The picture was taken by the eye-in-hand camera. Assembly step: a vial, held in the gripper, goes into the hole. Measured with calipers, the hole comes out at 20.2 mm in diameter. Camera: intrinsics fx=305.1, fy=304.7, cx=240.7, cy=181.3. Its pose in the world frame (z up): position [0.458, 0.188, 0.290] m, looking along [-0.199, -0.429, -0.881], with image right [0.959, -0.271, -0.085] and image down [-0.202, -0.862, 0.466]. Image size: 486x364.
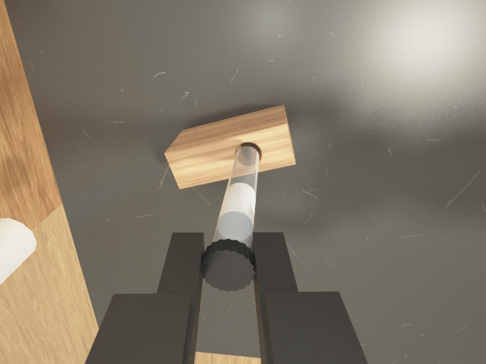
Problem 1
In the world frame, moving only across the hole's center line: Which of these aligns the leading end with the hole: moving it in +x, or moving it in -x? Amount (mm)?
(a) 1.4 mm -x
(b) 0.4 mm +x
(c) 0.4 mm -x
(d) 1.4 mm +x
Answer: a

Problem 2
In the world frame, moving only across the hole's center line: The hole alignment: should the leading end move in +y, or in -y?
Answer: -y

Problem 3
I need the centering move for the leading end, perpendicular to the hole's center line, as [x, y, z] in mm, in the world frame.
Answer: [-1.4, -4.3, 0.0]

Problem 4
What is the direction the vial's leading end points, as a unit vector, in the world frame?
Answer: [0.00, -0.01, -1.00]

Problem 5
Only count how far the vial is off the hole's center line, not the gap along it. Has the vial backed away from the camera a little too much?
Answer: No

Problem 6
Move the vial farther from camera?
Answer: Yes

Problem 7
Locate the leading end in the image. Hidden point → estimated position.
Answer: (247, 156)

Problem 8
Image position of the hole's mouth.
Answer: (248, 154)

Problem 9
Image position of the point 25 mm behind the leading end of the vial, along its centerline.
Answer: (244, 171)

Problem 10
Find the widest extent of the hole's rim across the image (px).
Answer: 26 px

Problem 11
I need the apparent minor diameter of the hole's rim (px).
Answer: 24 px

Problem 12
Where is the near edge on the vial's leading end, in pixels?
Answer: (249, 146)

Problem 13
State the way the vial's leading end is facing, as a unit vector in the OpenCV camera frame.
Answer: [0.09, -0.46, 0.89]

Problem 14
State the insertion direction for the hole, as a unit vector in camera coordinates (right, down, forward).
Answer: [0.08, -0.47, 0.88]

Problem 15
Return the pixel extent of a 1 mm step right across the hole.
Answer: 1.3

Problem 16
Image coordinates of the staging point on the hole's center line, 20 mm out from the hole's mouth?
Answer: (246, 165)

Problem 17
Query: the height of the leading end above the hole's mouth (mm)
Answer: 14.1 mm

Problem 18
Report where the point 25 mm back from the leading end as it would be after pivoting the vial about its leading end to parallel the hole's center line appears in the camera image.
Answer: (244, 171)

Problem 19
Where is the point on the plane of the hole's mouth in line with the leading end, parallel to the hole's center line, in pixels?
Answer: (248, 149)
